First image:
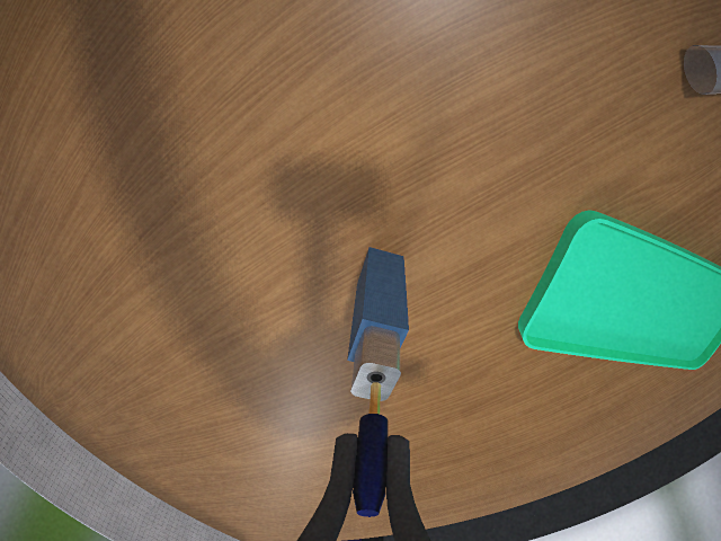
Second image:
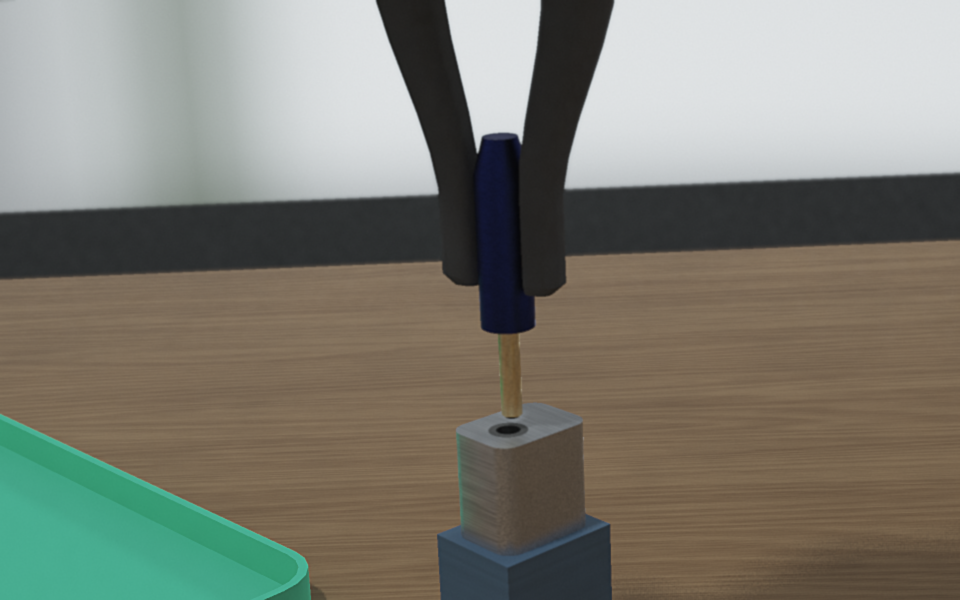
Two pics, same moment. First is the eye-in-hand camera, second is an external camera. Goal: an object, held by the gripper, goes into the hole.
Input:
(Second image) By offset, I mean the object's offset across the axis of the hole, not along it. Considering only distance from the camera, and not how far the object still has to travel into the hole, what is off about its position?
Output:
It is too far from the camera

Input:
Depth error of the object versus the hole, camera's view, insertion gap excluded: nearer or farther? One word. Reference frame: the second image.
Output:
farther

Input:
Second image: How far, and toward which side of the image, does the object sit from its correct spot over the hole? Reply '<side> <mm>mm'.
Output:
right 1mm

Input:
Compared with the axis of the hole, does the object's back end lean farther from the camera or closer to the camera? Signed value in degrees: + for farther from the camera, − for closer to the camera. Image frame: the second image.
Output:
-1

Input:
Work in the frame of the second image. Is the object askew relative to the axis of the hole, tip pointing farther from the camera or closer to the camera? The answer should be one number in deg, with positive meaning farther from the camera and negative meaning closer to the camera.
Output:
+1
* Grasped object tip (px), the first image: (376, 384)
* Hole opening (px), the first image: (376, 377)
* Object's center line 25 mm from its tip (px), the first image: (372, 437)
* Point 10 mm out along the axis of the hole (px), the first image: (375, 397)
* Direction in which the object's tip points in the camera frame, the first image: [0.07, -0.51, 0.85]
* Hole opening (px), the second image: (508, 430)
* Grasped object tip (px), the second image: (512, 416)
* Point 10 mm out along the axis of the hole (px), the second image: (506, 379)
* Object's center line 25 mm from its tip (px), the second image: (506, 289)
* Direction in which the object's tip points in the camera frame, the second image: [0.05, 0.95, 0.30]
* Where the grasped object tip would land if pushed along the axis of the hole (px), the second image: (512, 427)
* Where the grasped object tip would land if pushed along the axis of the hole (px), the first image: (376, 380)

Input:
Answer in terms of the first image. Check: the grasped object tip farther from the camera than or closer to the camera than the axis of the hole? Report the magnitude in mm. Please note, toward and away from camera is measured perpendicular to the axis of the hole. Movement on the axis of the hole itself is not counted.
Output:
2 mm farther
